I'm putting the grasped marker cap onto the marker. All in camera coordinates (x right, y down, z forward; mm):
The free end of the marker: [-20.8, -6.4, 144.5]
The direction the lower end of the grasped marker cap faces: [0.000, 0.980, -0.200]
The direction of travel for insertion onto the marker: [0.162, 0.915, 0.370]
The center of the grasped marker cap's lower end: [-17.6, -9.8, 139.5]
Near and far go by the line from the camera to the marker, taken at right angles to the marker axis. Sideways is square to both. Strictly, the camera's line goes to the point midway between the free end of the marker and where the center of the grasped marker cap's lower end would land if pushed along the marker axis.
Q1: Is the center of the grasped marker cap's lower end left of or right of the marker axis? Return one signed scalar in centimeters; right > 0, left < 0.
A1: 0.32
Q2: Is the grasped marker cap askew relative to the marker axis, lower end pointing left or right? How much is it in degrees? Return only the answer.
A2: 14° left
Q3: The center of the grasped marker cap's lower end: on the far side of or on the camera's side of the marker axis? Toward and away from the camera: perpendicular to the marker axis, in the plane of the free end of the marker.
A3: camera's side
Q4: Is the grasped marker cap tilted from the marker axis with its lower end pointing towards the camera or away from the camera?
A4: towards
